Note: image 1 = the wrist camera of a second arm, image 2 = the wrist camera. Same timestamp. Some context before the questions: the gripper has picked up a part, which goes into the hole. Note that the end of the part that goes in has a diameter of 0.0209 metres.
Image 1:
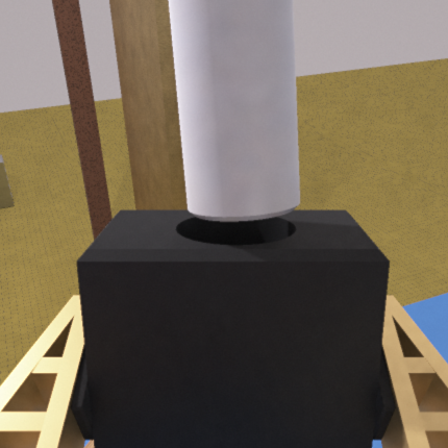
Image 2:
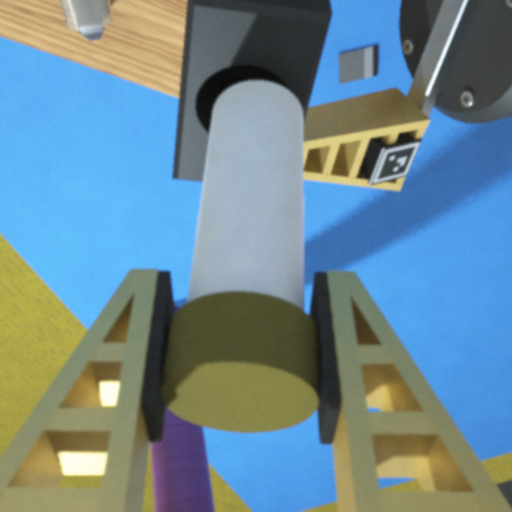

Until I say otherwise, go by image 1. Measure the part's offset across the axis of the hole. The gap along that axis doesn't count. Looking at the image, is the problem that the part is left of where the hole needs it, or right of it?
It's right of it.
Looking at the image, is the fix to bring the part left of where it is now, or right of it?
The fix is to bring it left.
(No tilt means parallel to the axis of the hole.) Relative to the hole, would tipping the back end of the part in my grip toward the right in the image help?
Yes
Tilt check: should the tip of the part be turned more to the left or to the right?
left
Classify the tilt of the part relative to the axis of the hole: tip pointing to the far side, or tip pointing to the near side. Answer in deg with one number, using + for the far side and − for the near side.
-2.3
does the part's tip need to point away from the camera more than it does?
yes
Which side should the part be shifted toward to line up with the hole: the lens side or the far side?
the far side
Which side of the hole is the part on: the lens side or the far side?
the lens side
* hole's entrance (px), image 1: (235, 227)
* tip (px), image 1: (244, 209)
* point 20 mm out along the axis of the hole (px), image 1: (236, 121)
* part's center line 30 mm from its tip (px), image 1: (233, 38)
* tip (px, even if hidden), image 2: (258, 114)
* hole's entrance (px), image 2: (244, 107)
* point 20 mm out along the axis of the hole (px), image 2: (243, 162)
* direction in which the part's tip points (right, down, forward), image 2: [0.06, -0.74, 0.66]
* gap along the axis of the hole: 4.2 mm
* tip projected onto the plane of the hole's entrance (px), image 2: (257, 103)
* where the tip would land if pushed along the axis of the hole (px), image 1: (243, 231)
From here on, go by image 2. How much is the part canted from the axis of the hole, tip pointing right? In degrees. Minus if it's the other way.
3.0
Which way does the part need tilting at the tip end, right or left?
Left
